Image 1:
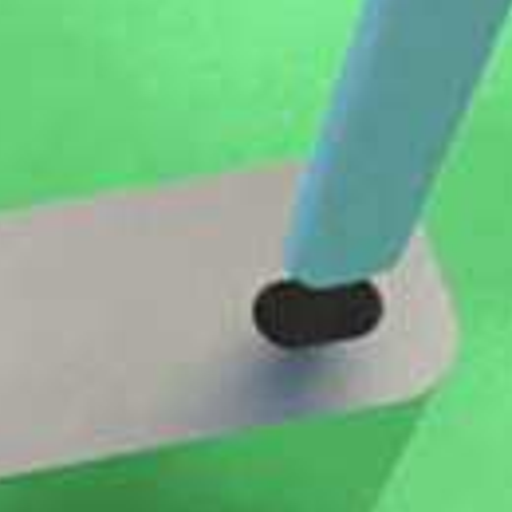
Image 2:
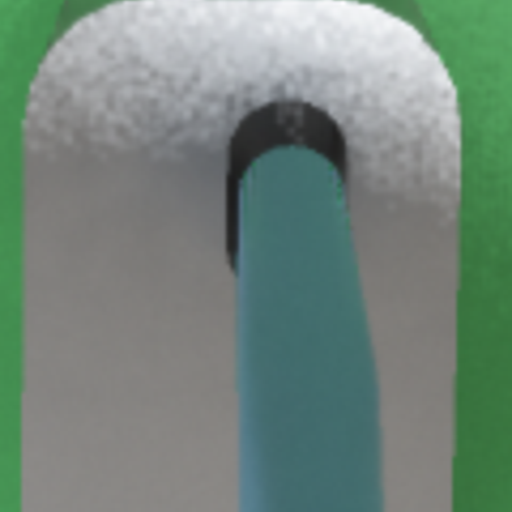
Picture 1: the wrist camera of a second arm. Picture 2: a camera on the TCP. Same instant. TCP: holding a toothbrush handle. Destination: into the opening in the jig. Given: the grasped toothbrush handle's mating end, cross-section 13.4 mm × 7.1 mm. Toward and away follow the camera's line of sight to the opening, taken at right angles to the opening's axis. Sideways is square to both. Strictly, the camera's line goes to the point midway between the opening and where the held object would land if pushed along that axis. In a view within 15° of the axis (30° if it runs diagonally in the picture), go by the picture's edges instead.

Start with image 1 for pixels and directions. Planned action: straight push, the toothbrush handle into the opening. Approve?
Yes. It's lined up and straight, so guide it straight in.

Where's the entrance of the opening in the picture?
[317, 309]

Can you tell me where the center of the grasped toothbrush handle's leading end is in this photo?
[334, 266]

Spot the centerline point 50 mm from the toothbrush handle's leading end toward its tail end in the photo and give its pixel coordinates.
[434, 9]

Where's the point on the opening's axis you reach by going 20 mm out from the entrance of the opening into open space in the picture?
[350, 224]

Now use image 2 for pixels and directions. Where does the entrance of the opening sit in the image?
[287, 202]

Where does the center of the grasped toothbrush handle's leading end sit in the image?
[289, 232]

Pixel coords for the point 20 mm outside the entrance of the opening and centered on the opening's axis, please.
[292, 262]

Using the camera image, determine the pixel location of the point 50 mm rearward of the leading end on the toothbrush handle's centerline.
[306, 427]

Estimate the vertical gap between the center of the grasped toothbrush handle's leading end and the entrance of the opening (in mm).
10.4 mm

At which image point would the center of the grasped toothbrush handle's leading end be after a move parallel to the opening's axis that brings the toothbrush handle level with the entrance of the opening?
[287, 202]

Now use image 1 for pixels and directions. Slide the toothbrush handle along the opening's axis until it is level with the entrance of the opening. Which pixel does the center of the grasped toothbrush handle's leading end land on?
[317, 309]
